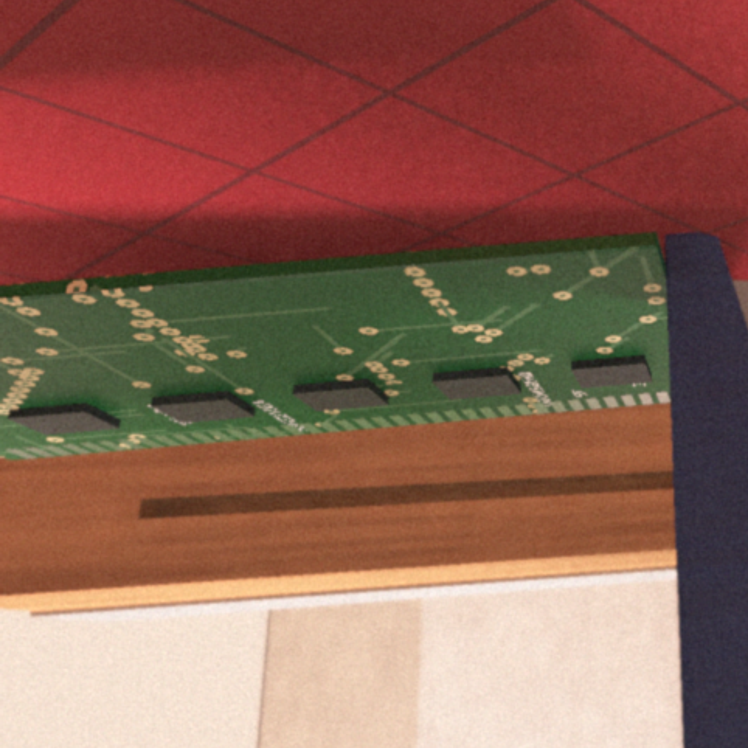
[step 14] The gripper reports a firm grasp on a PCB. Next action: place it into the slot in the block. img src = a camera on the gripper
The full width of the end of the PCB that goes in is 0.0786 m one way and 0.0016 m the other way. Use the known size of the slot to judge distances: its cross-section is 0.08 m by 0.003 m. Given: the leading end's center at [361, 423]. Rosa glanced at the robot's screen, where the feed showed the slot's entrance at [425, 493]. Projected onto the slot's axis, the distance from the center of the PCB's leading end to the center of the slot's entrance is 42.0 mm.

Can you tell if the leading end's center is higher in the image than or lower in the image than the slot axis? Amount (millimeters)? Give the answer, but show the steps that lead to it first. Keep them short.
Leading end at [361, 423], slot at [425, 493]
Gap along the axis ≈ 42.0 mm
Pushed straight in, it lands at [425, 481]
Its miss has a component of 11.8 px toward the top of the picture
Scale that way ≈ 6.49 px/mm
Offset = 11.8 / 6.49 = 1.8 mm
So: 1.8 mm higher
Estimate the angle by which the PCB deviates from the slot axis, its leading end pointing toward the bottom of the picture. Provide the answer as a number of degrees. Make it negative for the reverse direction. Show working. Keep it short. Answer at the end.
Leading end at [361, 423]
30 mm back along its center line: [221, 319]
If it were straight, that would be at [279, 349]
The difference has a component of 29.4 px toward the top of the picture
At about 11.06 px/mm, that's 29.4 / 11.06 = 2.7 mm
Its tail end leans asin(2.7 / 30) = 5° that way, so its leading end points toward the bottom of the picture
So: +5
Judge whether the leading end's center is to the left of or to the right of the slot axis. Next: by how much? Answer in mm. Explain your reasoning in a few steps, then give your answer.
Leading end at [361, 423], slot at [425, 493]
Gap along the axis ≈ 42.0 mm
Pushed straight in, it lands at [425, 481]
Its miss has a component of 1.9 px to the left
Scale that way ≈ 6.72 px/mm
Offset = 1.9 / 6.72 = 0.3 mm
So: 0.3 mm left
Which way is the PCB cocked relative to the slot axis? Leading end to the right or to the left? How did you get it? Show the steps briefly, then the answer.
Leading end at [361, 423]
30 mm back along its center line: [221, 319]
If it were straight, that would be at [279, 349]
The difference has a component of 65.9 px to the left
At about 12.3 px/mm, that's 65.9 / 12.3 = 5.4 mm
Its tail end leans asin(5.4 / 30) = 10° that way, so its leading end points to the right
So: right
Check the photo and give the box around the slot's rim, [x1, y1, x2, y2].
[141, 470, 681, 519]
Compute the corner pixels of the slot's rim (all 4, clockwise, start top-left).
[144, 498], [680, 470], [681, 488], [141, 519]
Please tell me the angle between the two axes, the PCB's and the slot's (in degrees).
11
